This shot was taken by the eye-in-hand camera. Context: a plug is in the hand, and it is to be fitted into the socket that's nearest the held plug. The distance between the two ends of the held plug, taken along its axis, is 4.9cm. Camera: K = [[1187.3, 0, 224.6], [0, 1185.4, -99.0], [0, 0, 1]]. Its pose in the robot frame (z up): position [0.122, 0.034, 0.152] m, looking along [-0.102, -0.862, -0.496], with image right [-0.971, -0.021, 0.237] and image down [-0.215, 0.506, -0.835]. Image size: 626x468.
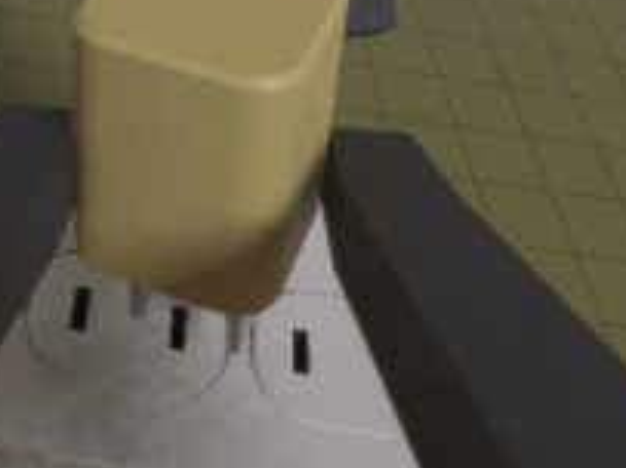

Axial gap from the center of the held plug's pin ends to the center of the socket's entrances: 6 mm
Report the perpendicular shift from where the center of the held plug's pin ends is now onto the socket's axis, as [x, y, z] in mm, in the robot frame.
[6.9, -3.7, 0.0]
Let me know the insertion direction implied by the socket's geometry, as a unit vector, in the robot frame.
[0.00, 0.00, -1.00]
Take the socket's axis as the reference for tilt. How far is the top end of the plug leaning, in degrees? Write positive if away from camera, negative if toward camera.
-2.1°
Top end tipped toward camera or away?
toward
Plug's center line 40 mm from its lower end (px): (210, 59)
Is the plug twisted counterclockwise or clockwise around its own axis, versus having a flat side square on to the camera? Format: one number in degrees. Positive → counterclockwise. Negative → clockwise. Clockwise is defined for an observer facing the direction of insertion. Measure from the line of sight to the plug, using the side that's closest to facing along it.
-19.0
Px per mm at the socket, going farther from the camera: 6.4
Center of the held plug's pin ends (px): (192, 318)
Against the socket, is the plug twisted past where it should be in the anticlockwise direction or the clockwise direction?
clockwise
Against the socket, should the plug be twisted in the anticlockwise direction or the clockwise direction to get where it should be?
anticlockwise
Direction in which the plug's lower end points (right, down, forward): [-0.06, 0.86, 0.51]
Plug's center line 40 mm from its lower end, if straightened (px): (277, 67)
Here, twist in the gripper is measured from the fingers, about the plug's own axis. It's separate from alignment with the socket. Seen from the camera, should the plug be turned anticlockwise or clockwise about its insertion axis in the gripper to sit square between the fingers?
Anticlockwise
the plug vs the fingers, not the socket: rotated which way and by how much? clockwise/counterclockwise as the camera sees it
clockwise, 19.1°
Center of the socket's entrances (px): (129, 318)
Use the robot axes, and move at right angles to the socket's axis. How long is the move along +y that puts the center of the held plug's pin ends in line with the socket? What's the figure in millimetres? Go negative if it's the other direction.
-4
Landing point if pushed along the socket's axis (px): (180, 352)
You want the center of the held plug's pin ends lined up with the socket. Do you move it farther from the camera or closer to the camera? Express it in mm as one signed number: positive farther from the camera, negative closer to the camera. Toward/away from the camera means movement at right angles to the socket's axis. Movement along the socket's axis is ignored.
2
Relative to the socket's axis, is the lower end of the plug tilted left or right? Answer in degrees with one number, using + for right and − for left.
9.9
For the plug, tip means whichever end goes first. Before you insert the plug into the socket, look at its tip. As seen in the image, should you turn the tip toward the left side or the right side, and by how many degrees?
The left side, 9.9 degrees
